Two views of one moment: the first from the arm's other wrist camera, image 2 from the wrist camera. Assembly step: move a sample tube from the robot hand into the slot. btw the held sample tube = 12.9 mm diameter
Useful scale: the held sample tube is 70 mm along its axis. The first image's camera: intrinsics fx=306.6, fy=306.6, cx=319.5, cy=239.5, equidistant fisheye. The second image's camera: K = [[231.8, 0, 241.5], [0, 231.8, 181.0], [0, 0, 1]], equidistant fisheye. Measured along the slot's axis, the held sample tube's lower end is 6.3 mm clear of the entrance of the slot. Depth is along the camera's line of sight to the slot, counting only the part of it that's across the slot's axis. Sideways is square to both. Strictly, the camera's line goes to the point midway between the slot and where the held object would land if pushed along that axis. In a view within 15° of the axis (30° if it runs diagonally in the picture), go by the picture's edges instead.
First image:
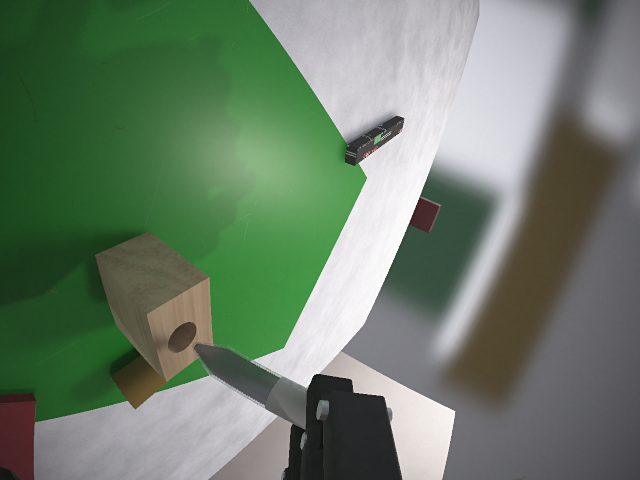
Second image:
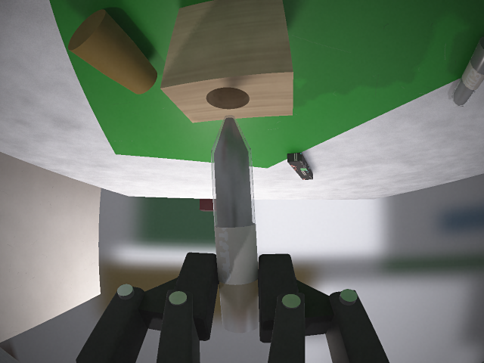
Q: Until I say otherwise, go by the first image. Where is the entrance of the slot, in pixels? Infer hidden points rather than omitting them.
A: (182, 337)

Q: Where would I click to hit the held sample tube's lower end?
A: (194, 345)

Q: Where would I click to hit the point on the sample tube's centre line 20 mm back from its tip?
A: (238, 372)

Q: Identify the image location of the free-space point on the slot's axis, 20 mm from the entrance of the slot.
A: (219, 369)

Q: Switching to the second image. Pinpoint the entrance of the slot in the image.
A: (227, 99)

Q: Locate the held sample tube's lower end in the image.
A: (229, 116)

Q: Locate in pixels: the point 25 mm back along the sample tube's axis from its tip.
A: (233, 193)

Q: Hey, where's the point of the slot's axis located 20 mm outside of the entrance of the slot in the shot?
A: (226, 155)

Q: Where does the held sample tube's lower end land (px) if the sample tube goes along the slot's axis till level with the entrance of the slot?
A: (229, 100)

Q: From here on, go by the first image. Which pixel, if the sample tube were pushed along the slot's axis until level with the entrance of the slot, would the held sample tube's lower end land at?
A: (184, 335)

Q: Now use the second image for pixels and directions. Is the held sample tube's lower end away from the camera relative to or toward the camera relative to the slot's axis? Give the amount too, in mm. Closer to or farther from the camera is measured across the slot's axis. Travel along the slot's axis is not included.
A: Away, 0.8 mm

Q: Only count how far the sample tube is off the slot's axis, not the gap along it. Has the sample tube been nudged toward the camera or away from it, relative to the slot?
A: Away from it

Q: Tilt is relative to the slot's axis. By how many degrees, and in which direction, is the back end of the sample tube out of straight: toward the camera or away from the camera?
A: 5.8°, away from the camera

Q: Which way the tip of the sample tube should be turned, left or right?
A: It should be turned to the right.

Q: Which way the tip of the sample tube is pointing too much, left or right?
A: It points too much to the left.
